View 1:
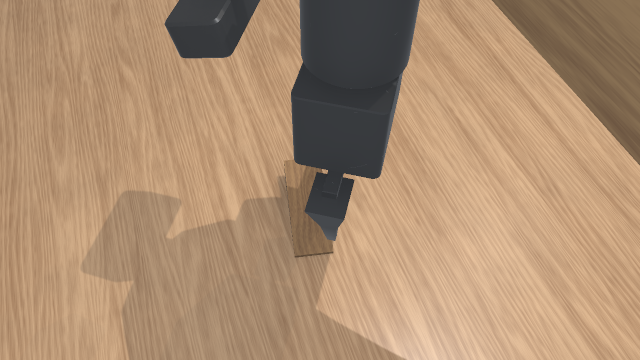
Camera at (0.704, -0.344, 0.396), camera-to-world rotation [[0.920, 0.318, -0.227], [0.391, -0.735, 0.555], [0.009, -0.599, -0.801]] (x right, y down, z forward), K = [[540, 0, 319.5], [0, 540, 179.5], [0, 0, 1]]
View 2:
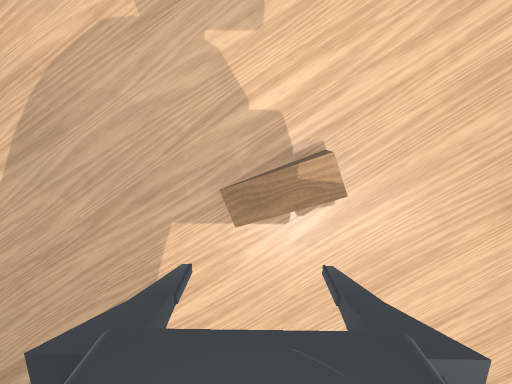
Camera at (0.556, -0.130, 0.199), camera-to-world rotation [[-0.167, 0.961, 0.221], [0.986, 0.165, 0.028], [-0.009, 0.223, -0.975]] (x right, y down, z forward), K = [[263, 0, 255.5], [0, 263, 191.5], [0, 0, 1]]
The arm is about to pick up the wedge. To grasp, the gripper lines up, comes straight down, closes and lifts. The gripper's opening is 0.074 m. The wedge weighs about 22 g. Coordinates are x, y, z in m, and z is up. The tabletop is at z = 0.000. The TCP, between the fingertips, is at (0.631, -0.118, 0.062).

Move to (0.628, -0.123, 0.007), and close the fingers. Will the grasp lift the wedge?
No.

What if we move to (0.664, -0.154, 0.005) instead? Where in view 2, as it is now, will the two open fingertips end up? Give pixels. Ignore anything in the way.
(160, 261) and (252, 262)

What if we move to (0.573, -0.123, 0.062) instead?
(194, 166) and (337, 167)
